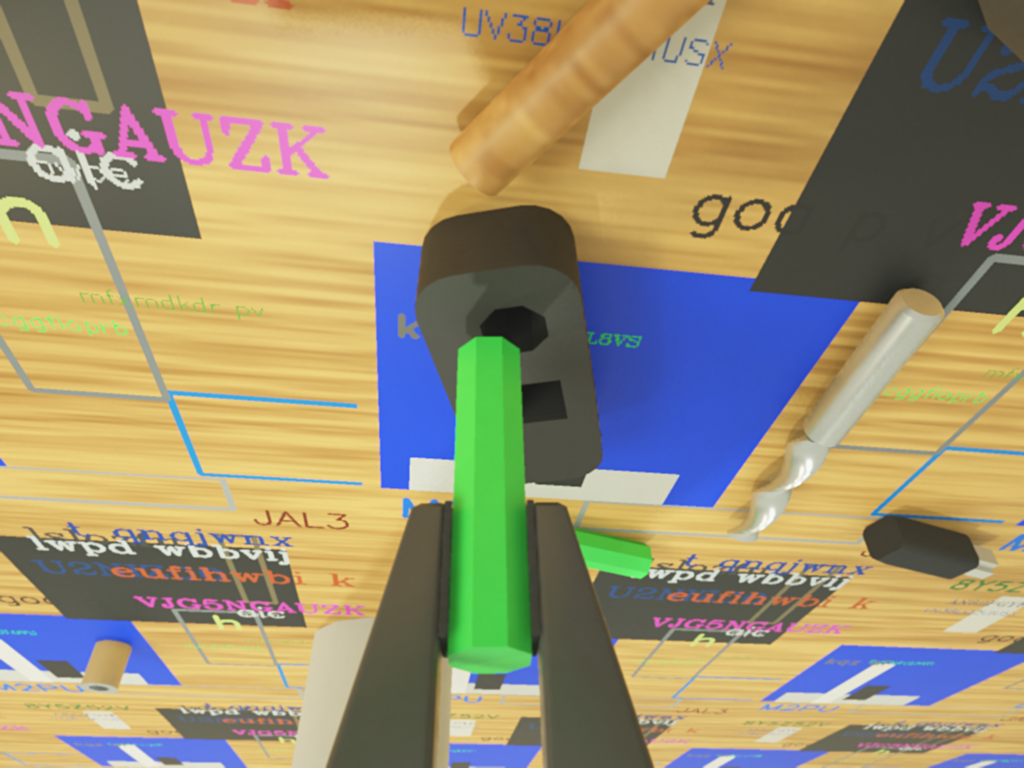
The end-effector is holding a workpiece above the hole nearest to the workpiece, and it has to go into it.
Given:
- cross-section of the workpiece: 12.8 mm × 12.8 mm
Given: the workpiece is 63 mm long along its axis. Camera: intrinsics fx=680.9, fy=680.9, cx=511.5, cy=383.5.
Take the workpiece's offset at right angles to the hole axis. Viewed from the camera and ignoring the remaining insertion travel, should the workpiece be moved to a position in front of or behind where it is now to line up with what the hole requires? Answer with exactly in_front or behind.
in_front
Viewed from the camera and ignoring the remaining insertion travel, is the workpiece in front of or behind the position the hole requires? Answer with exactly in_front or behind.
behind
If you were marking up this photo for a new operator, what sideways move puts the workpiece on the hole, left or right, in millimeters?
Right, 5.5 mm
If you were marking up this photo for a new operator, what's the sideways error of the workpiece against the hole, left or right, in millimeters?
Left, 5.5 mm
